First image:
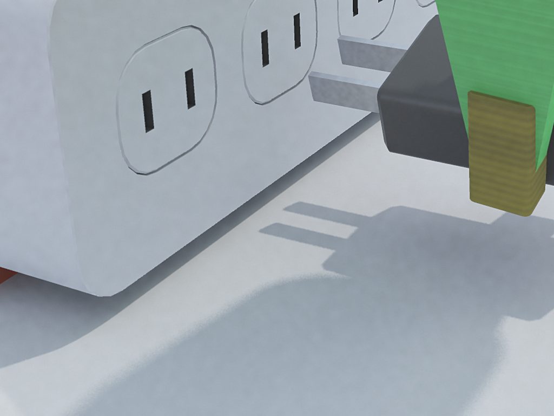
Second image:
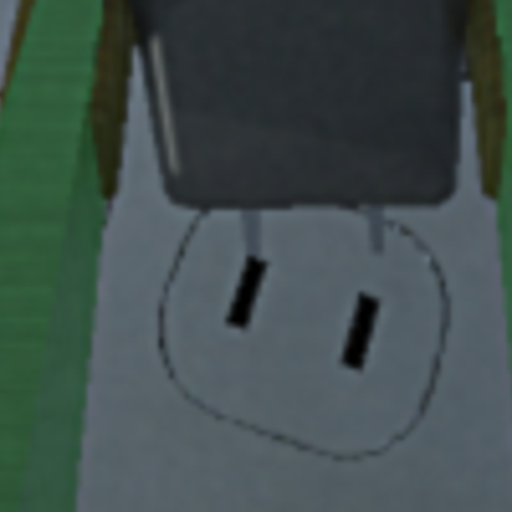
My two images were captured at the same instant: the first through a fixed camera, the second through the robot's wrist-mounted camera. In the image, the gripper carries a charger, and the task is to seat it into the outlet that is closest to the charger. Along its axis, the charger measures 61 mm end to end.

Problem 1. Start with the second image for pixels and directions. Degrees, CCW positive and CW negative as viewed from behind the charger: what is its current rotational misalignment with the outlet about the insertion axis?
18°
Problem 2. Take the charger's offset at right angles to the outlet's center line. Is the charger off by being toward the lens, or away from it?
Away from the lens, 3.9 mm.
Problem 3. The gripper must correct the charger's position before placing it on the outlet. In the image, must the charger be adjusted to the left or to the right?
To the left
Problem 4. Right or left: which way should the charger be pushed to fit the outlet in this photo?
It should be pushed to the left.
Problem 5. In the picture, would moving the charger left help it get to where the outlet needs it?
Yes
